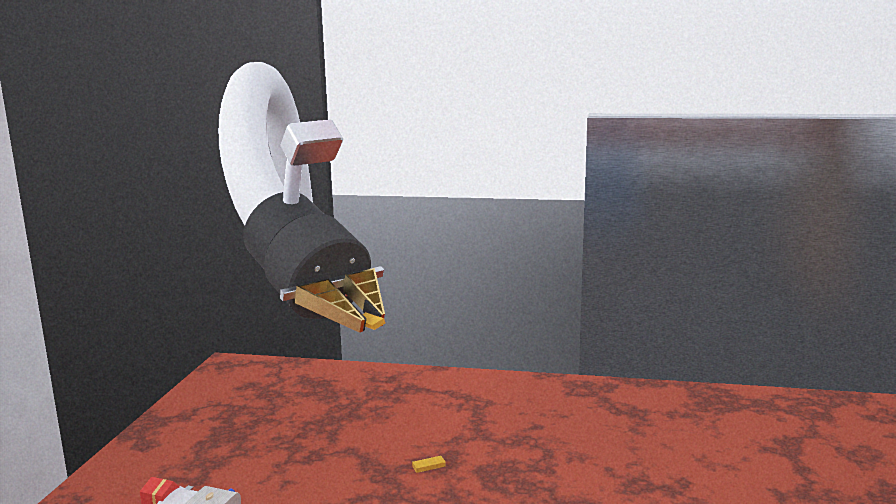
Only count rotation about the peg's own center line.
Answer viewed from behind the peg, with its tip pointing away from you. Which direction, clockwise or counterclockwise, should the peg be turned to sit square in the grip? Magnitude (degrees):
counterclockwise, 15°
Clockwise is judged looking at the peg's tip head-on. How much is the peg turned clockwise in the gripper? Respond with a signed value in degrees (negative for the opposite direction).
-15
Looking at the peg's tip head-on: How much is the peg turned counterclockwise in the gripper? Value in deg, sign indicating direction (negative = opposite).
15
